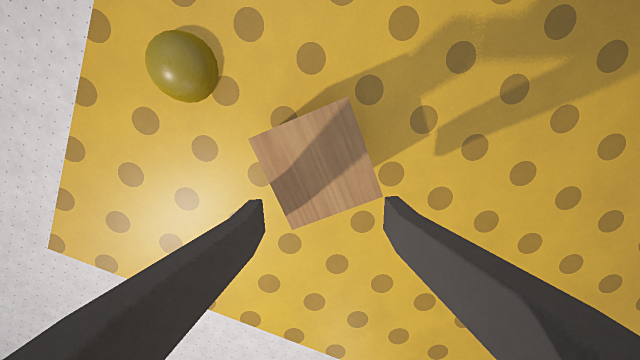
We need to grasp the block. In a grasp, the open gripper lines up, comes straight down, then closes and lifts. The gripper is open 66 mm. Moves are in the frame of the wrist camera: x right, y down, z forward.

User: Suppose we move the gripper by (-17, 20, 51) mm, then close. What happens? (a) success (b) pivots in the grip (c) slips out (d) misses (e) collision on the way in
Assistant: d
